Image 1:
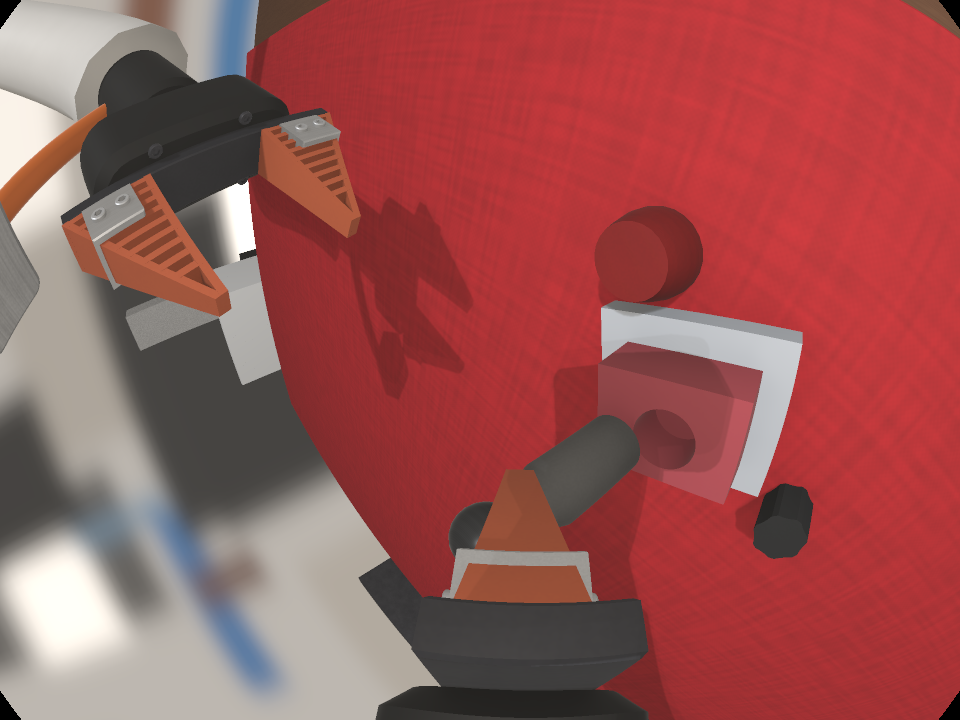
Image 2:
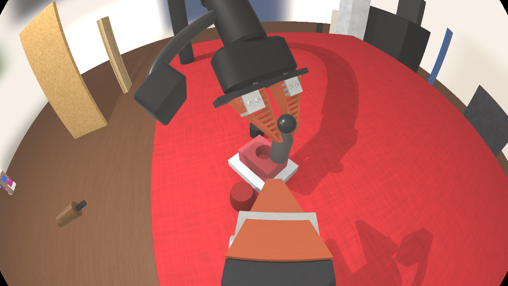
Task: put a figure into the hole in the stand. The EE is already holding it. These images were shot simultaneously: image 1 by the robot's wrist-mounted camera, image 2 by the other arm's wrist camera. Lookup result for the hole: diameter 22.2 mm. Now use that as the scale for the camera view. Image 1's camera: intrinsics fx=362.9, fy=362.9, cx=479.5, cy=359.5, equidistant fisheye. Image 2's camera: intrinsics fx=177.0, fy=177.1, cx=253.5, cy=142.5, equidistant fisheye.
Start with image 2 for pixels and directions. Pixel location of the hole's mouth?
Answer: (264, 151)

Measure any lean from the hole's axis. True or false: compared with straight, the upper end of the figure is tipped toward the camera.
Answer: True

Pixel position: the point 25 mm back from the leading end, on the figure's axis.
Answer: (282, 143)

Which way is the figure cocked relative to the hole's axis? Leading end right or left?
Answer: Left

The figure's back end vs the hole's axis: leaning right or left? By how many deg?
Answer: 3° right

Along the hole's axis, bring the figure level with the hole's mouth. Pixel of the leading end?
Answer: (278, 156)

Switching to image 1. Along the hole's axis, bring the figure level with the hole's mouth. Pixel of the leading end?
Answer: (615, 441)

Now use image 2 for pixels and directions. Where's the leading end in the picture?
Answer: (278, 156)

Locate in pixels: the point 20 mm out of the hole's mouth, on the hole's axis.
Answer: (264, 140)

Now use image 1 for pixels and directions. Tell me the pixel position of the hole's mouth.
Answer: (663, 440)

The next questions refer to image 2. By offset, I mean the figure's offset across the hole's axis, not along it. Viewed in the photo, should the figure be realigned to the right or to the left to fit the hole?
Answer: Left

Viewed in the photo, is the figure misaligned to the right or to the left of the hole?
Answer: Right

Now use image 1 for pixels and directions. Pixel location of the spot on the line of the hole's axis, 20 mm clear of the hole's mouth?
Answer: (635, 477)

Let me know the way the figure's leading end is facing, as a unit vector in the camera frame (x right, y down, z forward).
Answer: [0.79, -0.32, 0.53]

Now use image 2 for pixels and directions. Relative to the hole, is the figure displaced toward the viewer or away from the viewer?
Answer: Toward the viewer

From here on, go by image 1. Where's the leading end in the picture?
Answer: (614, 442)

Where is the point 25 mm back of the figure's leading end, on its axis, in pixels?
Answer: (566, 480)

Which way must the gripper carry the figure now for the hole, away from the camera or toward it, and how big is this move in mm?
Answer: Toward the camera, 14.1 mm.

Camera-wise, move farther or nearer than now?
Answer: Nearer
